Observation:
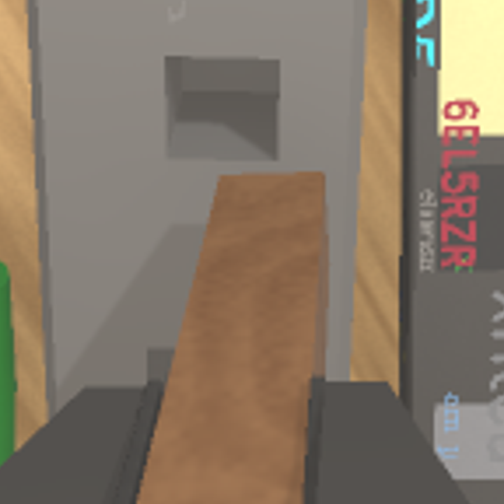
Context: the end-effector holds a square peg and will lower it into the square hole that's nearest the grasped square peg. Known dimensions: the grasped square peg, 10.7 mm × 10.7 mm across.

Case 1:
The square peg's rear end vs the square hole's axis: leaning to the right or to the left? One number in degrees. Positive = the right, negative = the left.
-3
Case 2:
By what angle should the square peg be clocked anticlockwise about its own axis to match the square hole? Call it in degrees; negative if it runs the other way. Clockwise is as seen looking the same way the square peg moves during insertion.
-5
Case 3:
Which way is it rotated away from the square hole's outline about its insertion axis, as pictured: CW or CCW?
CCW
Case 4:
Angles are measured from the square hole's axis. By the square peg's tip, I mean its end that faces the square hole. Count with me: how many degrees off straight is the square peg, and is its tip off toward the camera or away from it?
2 degrees, away from the camera.
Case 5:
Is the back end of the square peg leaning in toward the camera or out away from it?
toward
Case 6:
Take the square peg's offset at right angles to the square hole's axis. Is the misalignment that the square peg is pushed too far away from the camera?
Yes
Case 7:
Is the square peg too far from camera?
Yes
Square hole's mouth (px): [222, 109]
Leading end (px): [275, 220]
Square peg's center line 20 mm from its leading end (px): [258, 340]
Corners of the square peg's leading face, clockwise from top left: [219, 174], [324, 171], [329, 265], [227, 267]
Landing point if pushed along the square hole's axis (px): [277, 180]
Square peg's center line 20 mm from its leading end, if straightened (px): [269, 349]
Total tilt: 4 deg
